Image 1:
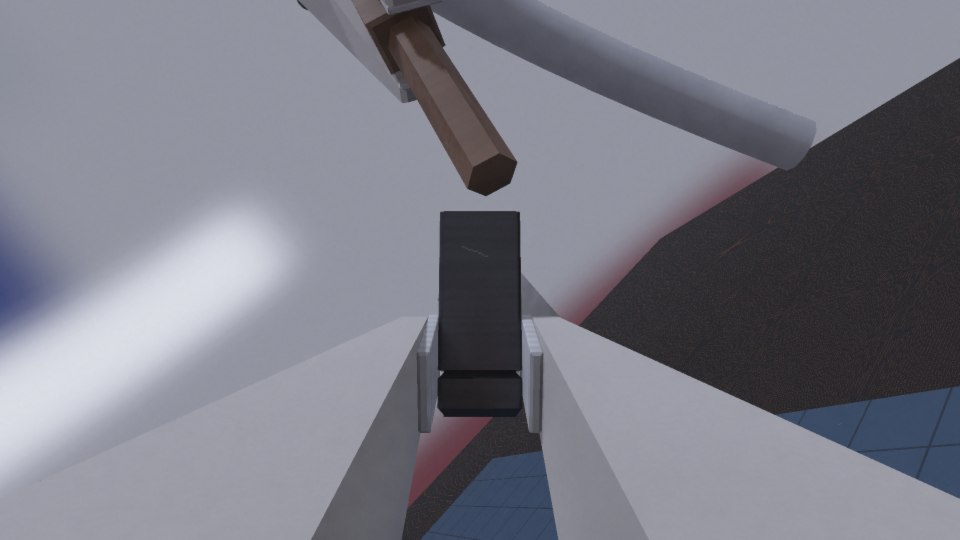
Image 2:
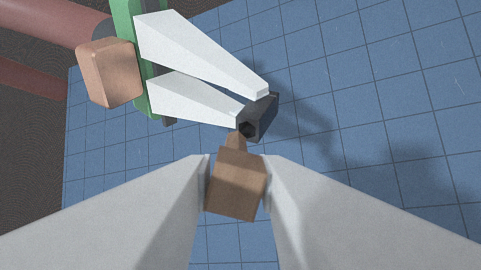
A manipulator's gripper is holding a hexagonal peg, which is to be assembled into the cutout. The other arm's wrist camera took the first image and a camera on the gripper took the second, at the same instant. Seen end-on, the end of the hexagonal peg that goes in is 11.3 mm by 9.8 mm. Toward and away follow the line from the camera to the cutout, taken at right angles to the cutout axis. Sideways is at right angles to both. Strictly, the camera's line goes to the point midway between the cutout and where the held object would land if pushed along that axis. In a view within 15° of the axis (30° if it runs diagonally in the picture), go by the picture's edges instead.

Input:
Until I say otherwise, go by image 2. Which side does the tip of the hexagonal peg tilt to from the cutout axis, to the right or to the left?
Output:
Left

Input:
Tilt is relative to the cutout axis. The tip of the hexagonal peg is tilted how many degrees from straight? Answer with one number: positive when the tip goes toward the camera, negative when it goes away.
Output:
-32°

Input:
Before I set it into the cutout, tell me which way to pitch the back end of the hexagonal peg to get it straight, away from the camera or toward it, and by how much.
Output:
Away from the camera by 32°

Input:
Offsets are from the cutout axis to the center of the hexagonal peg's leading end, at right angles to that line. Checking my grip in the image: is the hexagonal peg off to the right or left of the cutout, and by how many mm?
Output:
Left, 1.6 mm

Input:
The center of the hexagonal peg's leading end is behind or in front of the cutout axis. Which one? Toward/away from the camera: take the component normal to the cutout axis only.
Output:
Behind

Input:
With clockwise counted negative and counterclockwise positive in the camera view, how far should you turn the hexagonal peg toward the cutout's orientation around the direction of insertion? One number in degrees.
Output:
+11°

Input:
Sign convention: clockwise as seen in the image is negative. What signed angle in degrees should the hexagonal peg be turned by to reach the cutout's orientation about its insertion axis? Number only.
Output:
11

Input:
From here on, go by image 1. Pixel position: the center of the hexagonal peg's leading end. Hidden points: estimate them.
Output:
(492, 175)

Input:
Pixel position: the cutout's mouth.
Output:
(479, 221)

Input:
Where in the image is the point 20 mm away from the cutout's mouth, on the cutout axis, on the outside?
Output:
(479, 127)

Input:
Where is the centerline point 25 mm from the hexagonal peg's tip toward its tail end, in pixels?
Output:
(446, 100)

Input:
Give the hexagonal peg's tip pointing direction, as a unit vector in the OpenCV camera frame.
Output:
[0.39, 0.75, -0.54]

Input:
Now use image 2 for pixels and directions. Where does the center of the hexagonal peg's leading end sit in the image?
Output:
(235, 140)

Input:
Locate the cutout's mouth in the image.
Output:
(247, 130)

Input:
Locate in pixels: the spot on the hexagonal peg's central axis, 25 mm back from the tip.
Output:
(235, 152)

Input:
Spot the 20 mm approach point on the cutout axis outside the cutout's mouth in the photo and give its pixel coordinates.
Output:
(231, 150)

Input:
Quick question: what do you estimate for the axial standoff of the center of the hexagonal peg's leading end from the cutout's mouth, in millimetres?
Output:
8.4

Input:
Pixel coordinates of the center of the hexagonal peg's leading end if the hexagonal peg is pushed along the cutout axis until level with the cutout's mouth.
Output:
(241, 132)

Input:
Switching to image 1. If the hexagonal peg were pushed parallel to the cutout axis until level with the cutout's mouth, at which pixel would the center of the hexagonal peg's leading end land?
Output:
(492, 216)
